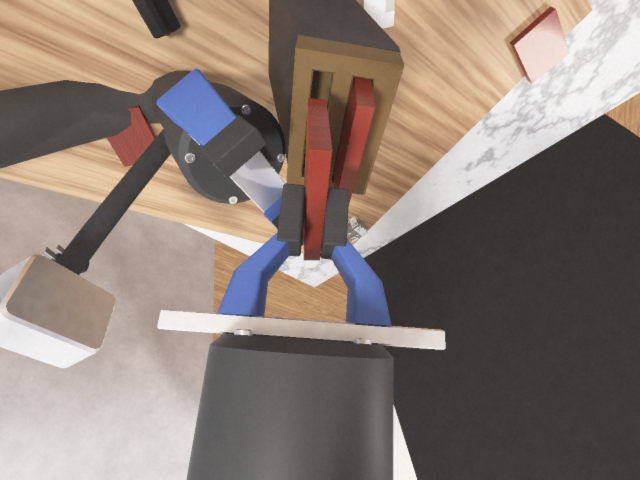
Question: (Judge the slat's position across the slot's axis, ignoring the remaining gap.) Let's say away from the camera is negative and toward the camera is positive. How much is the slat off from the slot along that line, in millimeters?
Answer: -3 mm
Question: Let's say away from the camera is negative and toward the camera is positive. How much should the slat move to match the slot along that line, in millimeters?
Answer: +3 mm
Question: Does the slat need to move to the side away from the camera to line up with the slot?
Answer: No
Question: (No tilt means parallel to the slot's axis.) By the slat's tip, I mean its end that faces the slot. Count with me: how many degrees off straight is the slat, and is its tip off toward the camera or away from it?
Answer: 2 degrees, away from the camera.
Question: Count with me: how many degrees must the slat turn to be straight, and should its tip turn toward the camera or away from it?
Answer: 2 degrees, toward the camera.
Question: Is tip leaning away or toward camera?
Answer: away
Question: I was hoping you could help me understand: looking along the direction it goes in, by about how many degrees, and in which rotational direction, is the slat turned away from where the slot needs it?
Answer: 3° counterclockwise
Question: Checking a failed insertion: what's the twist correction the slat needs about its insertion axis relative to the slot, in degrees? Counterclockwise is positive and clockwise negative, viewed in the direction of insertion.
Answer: -3°
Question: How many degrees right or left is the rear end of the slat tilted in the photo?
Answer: 4° right.
